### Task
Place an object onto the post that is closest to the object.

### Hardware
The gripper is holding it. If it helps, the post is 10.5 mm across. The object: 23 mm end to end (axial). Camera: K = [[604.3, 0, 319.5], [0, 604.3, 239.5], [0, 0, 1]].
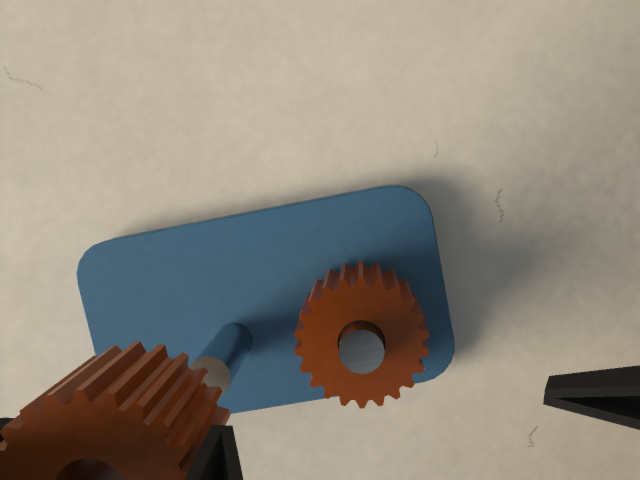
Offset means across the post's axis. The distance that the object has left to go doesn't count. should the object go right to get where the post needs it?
yes

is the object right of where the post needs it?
no

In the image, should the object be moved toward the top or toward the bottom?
Bottom
